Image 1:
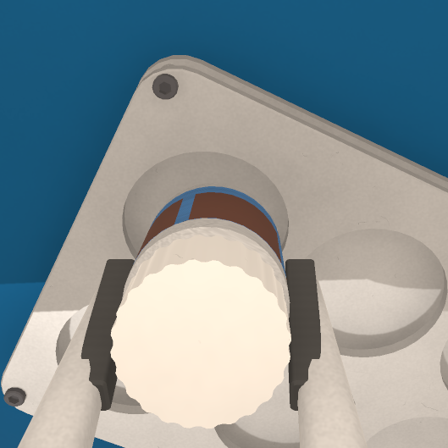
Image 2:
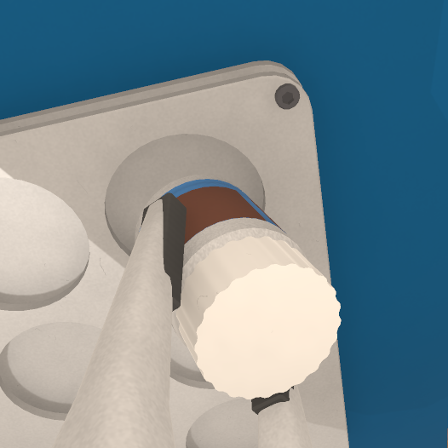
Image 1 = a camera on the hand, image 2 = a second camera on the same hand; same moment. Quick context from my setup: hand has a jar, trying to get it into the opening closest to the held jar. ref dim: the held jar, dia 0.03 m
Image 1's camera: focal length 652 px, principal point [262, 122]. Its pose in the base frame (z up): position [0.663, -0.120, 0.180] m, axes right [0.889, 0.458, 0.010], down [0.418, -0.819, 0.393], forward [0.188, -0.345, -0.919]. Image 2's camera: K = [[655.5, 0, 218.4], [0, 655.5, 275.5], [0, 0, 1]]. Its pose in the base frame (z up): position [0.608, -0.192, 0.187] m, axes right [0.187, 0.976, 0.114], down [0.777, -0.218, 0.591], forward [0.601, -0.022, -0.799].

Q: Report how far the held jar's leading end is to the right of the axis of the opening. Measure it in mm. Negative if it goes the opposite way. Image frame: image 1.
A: 2.6

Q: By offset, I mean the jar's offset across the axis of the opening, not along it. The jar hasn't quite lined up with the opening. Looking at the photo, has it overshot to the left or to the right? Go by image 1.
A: It has overshot to the right.

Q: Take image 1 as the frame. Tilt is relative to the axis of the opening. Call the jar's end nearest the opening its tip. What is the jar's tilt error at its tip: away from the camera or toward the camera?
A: The tip is off by 14.5° away from the camera.
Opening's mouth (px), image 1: [205, 226]
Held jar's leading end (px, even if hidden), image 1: [214, 244]
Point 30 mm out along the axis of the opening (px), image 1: [195, 308]
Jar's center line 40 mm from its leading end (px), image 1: [204, 322]
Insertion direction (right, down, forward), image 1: [-0.01, -0.39, 0.92]
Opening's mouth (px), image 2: [186, 208]
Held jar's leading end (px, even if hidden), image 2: [194, 231]
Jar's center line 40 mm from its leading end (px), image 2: [253, 312]
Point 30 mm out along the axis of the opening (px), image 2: [196, 280]
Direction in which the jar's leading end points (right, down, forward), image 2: [-0.32, -0.45, 0.84]
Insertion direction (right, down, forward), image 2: [-0.11, -0.59, 0.80]
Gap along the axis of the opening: 7.1 mm
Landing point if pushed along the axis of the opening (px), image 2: [191, 216]
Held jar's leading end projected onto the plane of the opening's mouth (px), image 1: [216, 227]
